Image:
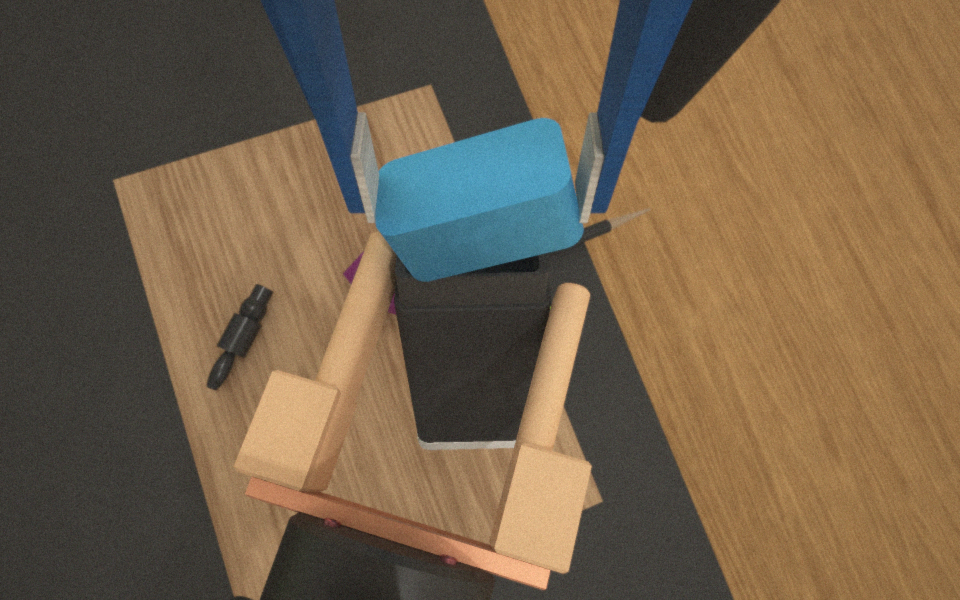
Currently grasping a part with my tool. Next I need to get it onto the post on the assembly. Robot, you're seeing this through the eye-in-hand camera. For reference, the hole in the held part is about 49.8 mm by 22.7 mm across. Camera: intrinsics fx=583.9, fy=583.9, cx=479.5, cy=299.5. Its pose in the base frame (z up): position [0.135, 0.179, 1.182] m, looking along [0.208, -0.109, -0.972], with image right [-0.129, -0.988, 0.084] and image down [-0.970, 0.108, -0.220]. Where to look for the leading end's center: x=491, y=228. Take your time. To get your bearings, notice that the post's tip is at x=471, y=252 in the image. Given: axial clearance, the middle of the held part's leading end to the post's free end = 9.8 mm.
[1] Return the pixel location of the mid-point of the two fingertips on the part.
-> x=477, y=202

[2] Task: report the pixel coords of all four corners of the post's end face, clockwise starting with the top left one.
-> x=398, y=231, x=543, y=228, x=550, y=274, x=394, y=278

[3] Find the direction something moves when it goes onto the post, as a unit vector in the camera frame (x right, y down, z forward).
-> [0.00, 0.65, 0.76]

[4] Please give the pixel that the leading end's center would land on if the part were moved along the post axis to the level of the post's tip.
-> x=491, y=251

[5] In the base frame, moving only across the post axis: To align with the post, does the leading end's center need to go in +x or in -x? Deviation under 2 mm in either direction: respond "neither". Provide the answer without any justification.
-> neither

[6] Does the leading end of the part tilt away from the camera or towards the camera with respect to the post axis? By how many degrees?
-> away, 12°

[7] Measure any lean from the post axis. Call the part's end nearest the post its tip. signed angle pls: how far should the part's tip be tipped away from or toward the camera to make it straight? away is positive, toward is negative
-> -12°

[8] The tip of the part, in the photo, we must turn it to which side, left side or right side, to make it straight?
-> left

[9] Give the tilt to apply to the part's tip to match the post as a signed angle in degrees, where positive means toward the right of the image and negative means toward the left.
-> -16°

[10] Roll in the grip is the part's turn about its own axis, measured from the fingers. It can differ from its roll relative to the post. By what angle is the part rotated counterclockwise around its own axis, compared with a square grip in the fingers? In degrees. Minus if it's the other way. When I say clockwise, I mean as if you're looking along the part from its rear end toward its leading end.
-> 6

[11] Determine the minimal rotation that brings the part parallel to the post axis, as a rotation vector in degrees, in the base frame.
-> [15, 9, -9]

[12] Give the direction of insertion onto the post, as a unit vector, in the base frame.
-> [-0.48, -0.02, -0.88]

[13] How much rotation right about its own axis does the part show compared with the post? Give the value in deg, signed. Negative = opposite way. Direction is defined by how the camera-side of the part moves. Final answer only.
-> 2

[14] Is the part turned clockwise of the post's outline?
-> No.

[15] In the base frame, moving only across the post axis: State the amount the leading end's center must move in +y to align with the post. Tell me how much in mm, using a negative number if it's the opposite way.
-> 6.3

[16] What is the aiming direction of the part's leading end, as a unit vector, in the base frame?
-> [-0.31, -0.32, -0.90]
